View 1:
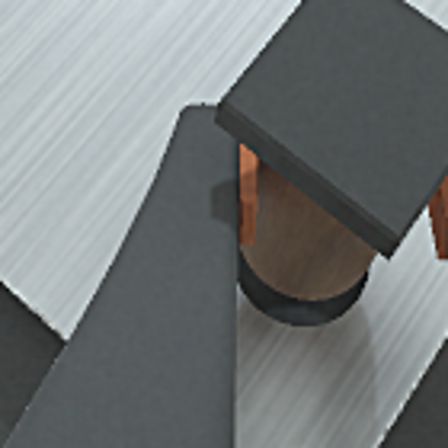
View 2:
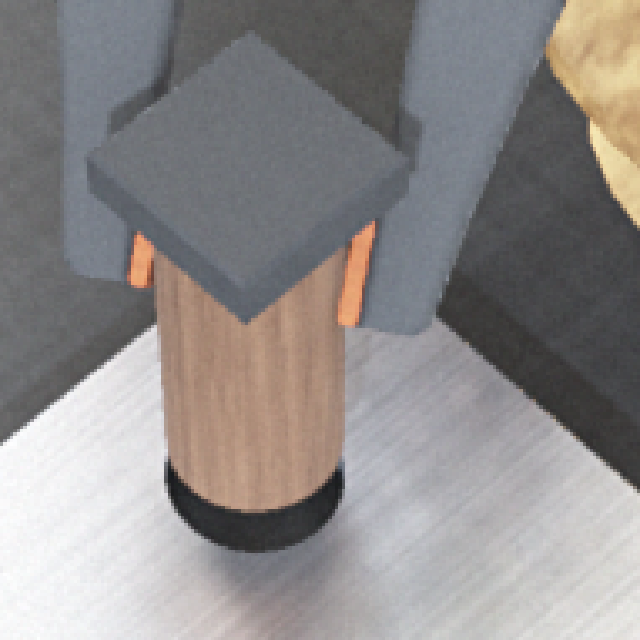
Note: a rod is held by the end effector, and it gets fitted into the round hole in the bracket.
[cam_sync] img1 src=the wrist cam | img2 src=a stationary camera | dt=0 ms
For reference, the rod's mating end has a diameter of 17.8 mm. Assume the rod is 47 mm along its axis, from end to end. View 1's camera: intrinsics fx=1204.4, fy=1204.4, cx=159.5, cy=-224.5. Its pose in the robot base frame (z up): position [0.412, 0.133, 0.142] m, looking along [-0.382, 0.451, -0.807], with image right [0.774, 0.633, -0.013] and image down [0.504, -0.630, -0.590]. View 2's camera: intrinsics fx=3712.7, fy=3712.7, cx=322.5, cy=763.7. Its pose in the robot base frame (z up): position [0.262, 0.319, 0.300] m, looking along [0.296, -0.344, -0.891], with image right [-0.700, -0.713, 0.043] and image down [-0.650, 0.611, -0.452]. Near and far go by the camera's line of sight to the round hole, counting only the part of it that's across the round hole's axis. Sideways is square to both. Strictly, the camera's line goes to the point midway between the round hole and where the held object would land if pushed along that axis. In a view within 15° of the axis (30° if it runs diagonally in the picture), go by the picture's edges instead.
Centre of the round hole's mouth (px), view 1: (300, 251)
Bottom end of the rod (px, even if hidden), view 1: (304, 228)
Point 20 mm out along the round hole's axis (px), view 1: (313, 204)
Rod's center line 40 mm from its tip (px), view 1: (355, 115)
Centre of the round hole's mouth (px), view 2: (254, 473)
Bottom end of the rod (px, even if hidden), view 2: (255, 443)
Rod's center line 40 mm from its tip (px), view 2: (248, 203)
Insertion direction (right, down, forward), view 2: [-0.04, 0.45, 0.89]
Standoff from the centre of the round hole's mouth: 0.73 cm
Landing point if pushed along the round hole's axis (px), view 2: (253, 481)
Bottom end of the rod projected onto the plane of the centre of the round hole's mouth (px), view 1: (300, 244)
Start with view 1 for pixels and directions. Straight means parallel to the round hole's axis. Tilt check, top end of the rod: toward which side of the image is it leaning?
Right
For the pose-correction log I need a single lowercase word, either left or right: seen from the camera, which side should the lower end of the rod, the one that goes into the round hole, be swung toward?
right
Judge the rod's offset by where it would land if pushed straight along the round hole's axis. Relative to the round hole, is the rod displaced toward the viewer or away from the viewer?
Away from the viewer
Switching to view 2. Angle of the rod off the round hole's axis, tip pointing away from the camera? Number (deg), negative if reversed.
-1
